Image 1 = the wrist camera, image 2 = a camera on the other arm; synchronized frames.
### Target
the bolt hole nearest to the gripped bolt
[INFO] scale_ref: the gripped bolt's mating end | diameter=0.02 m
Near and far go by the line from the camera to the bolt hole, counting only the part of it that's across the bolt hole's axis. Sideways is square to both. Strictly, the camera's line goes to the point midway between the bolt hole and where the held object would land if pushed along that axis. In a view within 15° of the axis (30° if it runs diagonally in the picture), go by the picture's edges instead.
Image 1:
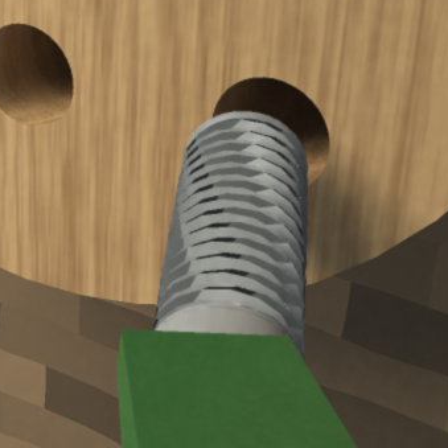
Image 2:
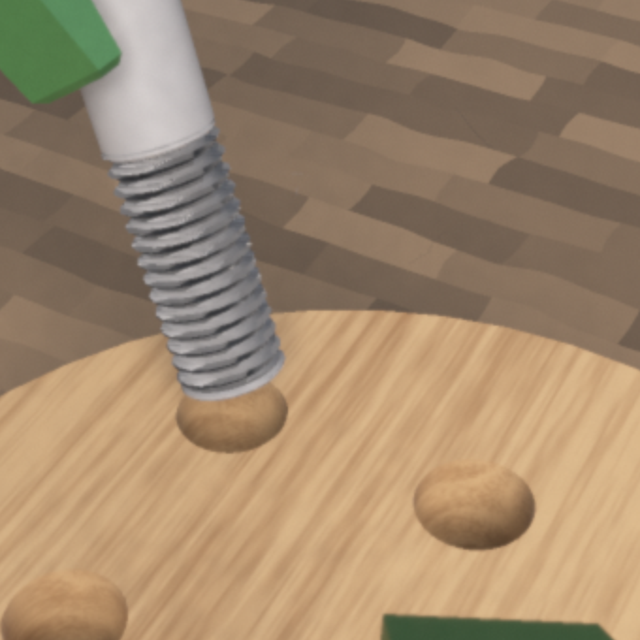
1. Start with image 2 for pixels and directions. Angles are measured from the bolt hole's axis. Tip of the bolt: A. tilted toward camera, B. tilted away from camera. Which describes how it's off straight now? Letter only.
A
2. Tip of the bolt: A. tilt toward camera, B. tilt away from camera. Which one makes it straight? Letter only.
B
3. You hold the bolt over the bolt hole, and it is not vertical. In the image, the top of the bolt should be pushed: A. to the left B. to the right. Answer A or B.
B
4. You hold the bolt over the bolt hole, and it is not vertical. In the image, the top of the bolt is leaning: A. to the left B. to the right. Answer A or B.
A
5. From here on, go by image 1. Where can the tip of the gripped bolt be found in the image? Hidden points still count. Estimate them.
(245, 159)
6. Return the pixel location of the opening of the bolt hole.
(269, 135)
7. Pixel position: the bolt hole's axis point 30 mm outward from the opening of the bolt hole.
(190, 210)
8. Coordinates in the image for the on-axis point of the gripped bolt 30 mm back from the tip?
(232, 284)
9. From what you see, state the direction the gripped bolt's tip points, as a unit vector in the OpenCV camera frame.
[0.22, -0.51, 0.83]
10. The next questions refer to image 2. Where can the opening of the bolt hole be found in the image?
(231, 412)
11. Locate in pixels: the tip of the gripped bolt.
(233, 375)
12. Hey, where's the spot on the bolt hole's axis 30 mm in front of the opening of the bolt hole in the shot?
(219, 285)
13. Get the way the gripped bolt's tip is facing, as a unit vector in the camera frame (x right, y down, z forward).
[0.27, 0.83, 0.48]
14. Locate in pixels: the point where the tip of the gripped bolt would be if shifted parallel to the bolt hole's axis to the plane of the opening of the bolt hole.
(236, 410)
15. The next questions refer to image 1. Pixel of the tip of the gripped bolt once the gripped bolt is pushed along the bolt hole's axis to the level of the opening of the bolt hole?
(265, 140)
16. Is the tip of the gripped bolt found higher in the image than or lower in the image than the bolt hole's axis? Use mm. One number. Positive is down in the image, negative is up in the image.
0
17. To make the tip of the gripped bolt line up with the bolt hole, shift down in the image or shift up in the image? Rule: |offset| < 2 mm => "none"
none
